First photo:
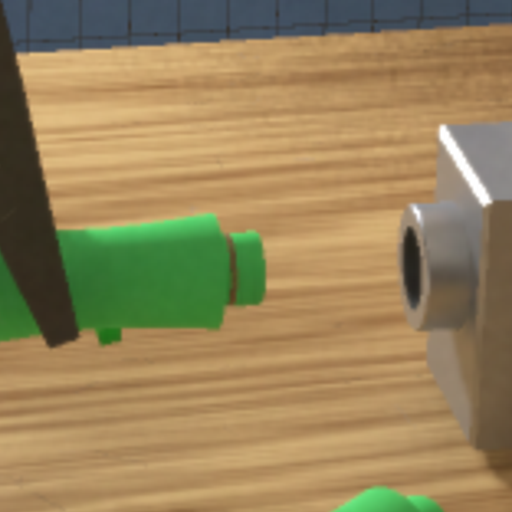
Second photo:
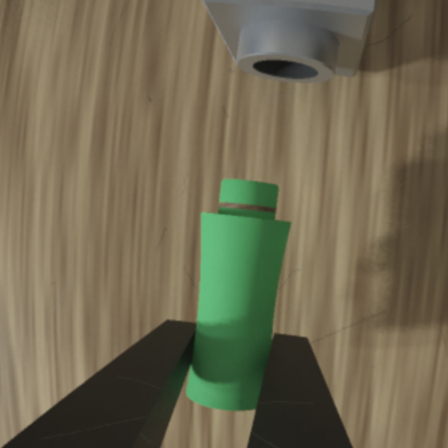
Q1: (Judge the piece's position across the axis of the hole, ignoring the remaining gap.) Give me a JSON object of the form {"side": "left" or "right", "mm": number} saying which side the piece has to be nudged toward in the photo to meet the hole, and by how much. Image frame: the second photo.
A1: {"side": "right", "mm": 5}

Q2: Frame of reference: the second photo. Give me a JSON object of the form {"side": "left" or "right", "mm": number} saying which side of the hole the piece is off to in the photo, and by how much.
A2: {"side": "left", "mm": 5}
